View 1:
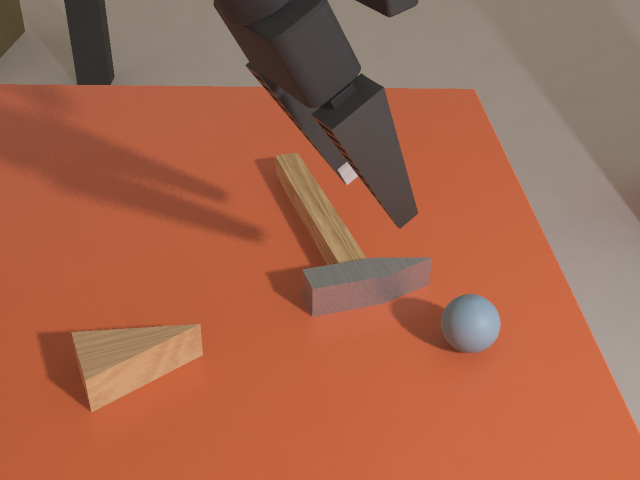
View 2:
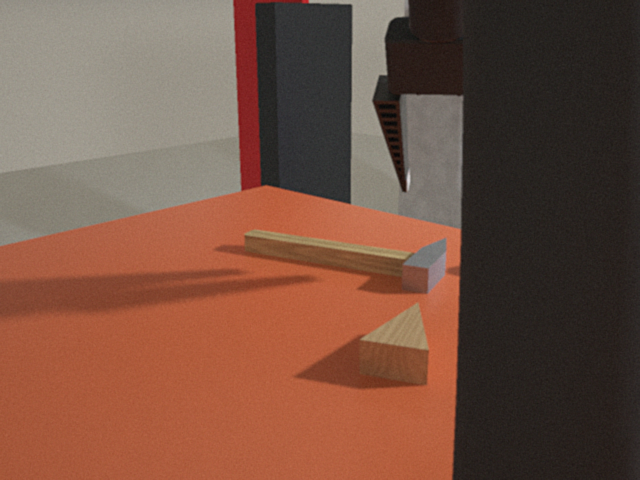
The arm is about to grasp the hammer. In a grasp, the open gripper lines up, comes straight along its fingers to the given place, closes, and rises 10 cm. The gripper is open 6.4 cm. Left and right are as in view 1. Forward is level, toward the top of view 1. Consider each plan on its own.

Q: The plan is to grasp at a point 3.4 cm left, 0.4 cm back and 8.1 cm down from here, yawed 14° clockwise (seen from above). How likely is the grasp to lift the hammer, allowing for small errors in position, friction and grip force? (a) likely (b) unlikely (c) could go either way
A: a

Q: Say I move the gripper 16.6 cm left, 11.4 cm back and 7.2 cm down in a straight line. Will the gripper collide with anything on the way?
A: Yes.

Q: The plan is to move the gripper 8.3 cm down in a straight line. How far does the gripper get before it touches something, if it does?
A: About 7.0 cm

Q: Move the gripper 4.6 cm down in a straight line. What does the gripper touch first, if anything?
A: Nothing

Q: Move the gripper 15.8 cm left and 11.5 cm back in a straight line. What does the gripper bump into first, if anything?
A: Nothing

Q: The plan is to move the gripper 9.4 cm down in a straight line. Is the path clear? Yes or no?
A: No
